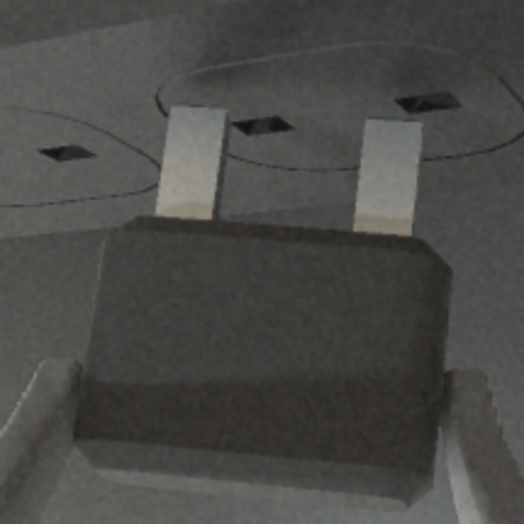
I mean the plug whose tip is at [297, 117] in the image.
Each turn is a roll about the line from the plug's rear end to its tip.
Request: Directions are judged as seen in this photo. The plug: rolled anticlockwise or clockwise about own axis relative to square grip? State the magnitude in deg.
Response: 5° anticlockwise
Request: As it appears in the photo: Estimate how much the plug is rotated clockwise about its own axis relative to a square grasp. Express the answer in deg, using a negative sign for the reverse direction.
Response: -5
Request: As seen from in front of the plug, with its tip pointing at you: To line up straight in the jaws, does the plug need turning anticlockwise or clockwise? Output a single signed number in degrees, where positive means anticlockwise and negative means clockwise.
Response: 5
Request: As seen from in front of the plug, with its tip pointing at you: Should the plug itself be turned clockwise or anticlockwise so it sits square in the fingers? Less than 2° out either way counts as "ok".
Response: anticlockwise
